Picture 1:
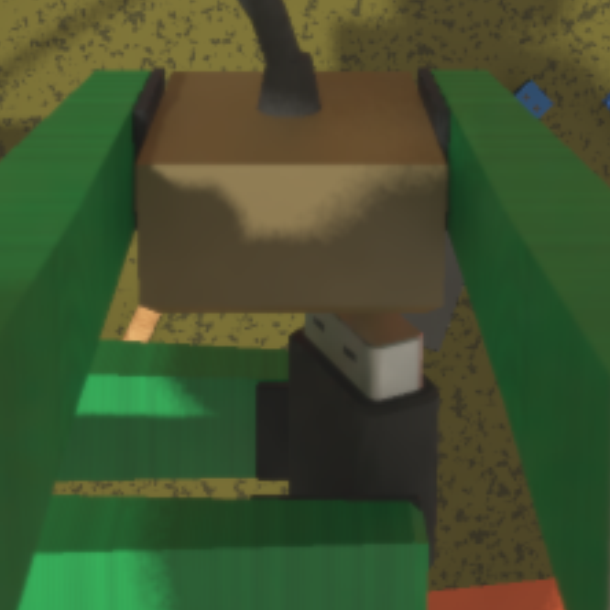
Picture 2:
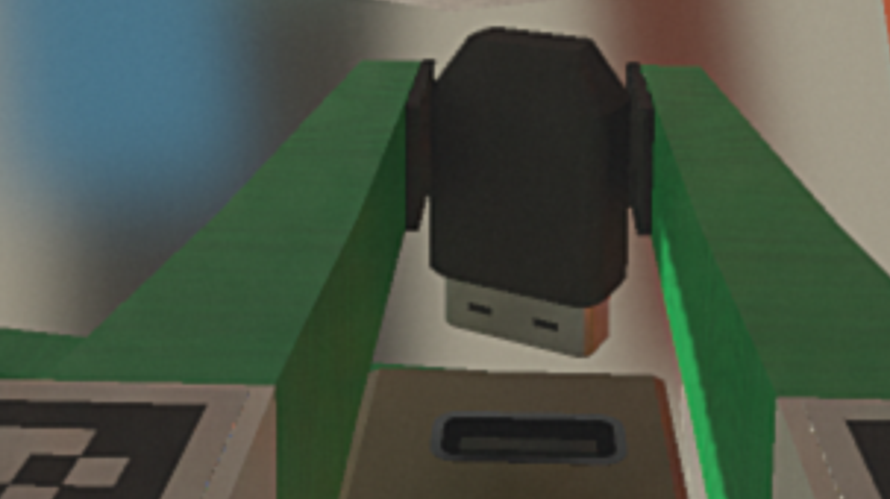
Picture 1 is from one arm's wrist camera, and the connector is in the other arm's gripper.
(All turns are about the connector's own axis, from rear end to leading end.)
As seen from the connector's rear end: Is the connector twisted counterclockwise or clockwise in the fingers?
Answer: Clockwise
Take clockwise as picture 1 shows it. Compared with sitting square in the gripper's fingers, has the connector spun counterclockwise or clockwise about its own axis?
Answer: Counterclockwise
